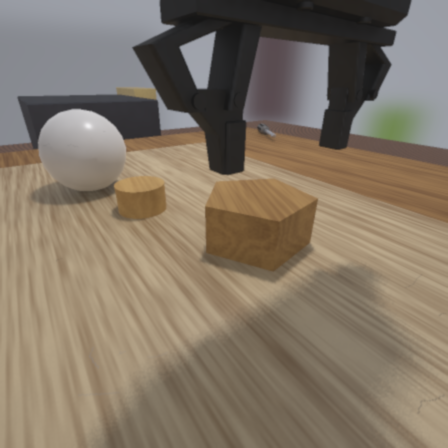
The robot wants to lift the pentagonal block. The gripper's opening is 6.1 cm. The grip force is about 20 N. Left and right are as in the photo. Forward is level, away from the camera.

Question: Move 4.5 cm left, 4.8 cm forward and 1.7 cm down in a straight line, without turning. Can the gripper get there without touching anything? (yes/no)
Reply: yes
